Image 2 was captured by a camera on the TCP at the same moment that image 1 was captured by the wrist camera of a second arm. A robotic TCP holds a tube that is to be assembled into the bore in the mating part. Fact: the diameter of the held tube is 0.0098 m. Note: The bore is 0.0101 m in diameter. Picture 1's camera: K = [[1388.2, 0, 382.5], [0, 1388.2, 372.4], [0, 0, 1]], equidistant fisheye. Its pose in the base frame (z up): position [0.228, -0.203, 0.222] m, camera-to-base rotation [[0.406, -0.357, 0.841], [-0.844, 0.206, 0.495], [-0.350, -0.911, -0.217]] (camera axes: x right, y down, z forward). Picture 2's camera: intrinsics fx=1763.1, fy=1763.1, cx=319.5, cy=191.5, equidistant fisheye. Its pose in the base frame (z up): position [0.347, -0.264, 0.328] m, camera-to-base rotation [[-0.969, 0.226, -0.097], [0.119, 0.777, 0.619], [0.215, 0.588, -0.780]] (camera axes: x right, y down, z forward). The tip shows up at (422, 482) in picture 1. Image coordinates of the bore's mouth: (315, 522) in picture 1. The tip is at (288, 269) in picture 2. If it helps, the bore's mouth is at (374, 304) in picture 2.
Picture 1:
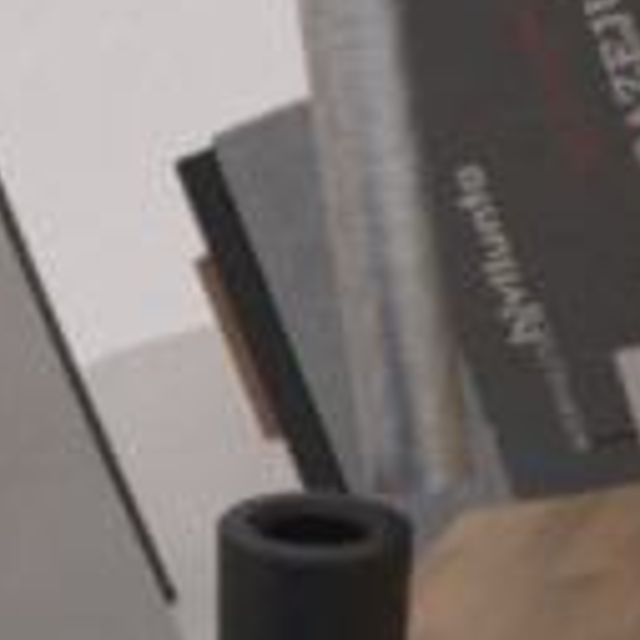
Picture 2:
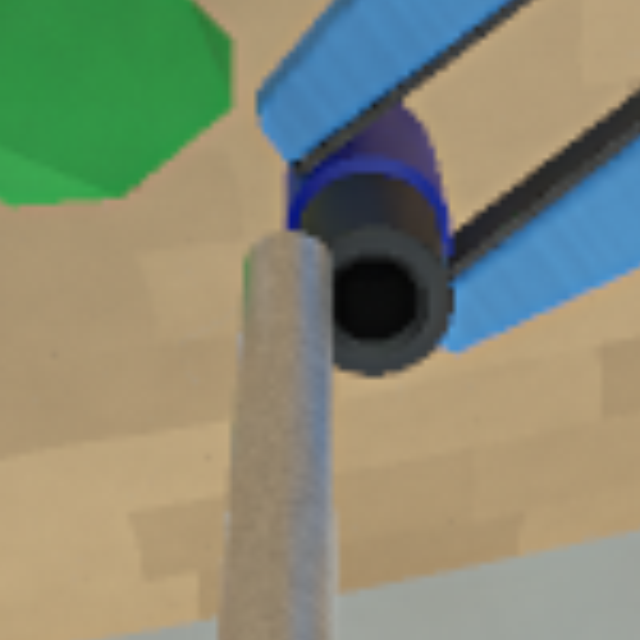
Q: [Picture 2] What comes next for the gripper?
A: Tilt the tube's rear end 14° toward the viewer, pivoting on its tip. Move the tube 9 mm to the right and 5 mm away from the viewer. Then push it straight in.
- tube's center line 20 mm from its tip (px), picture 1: (390, 267)
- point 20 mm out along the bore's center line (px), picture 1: (321, 302)
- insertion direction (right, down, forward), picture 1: [-0.04, 0.97, 0.24]
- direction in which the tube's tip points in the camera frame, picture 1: [0.15, 0.98, 0.10]
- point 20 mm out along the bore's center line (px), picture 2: (381, 377)
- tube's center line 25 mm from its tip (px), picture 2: (283, 412)
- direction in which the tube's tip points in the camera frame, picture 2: [0.00, -0.52, 0.86]
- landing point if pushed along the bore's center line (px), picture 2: (288, 261)
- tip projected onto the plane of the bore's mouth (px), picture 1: (420, 508)

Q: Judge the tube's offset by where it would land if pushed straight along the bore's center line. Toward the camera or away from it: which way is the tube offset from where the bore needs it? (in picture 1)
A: Away
